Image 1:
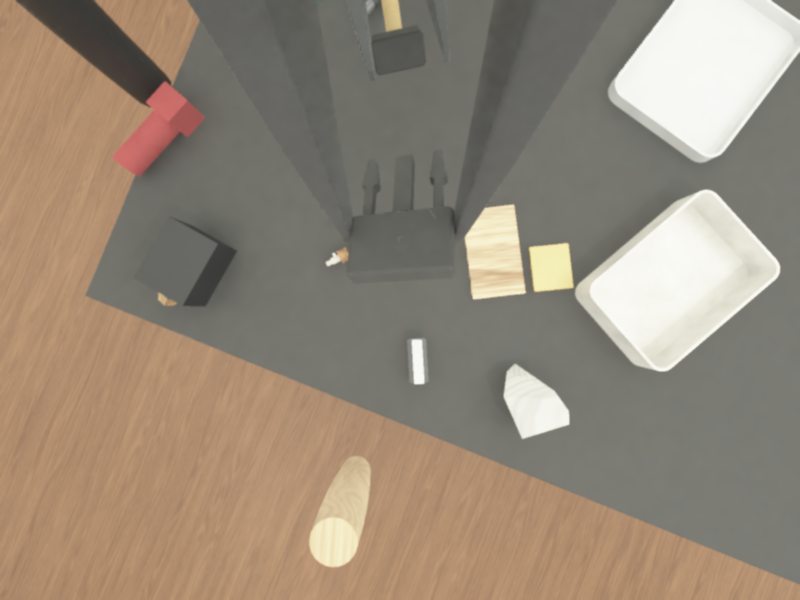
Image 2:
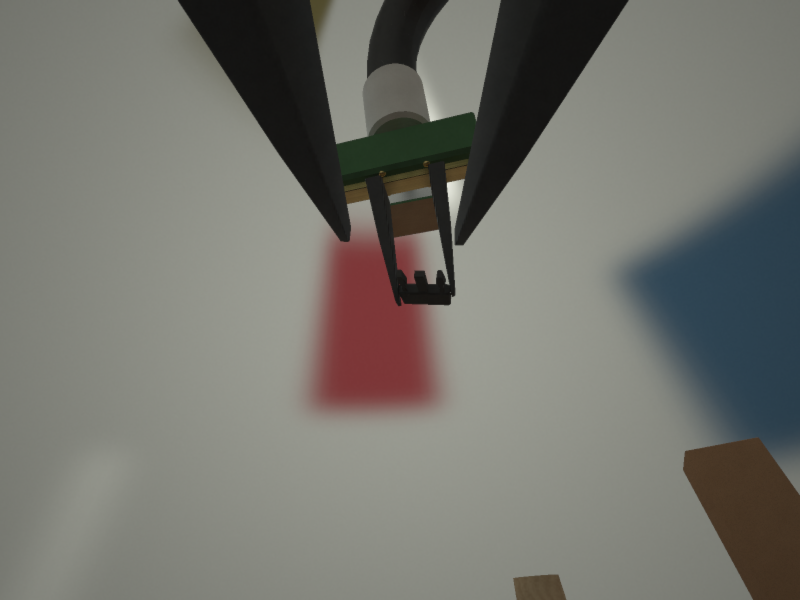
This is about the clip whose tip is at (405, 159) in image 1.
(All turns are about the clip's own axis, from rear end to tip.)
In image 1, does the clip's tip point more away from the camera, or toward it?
away
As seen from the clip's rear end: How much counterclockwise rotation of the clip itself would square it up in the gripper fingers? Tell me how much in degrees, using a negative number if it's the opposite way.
-12
